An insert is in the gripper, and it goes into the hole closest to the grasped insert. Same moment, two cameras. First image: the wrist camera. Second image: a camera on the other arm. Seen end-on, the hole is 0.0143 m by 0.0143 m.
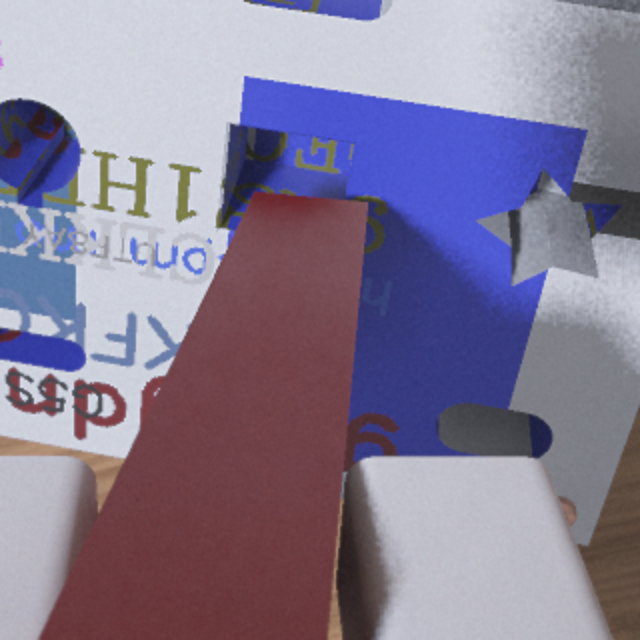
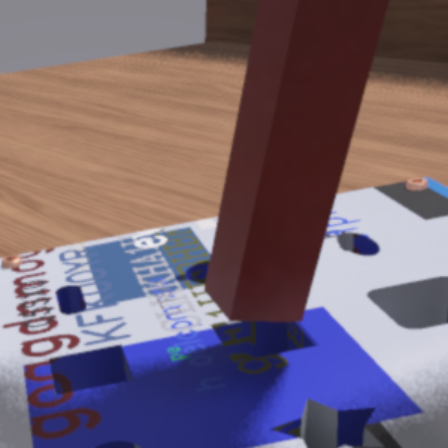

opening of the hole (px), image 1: (284, 189)
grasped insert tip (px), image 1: (306, 250)
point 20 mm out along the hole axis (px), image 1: (258, 286)
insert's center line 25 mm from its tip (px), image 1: (284, 339)
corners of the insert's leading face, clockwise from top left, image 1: (254, 191), (368, 202), (358, 309), (247, 297)
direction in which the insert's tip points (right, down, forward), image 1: [0.12, -0.25, 0.96]
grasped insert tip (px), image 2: (251, 305)
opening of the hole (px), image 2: (261, 334)
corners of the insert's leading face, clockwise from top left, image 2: (204, 290), (271, 291), (302, 321), (229, 320)
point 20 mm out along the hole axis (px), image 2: (258, 223)
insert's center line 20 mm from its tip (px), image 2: (279, 182)
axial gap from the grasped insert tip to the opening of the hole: 7.9 mm
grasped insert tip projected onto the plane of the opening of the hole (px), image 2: (253, 347)
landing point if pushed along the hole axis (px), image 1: (314, 214)

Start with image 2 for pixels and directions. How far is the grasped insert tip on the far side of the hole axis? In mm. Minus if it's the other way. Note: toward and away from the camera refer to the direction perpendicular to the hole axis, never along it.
-4.6

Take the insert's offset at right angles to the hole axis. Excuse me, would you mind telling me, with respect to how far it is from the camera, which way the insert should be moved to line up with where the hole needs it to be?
Farther from the camera

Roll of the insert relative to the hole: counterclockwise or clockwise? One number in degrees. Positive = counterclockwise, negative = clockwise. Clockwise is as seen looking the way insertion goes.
4.0

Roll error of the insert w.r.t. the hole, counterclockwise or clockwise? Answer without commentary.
counterclockwise

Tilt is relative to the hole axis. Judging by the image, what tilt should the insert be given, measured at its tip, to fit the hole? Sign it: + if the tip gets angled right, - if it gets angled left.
13.9°

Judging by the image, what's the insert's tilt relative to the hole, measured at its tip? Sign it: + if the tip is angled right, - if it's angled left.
-13.9°

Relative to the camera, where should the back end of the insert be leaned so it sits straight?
Toward the camera
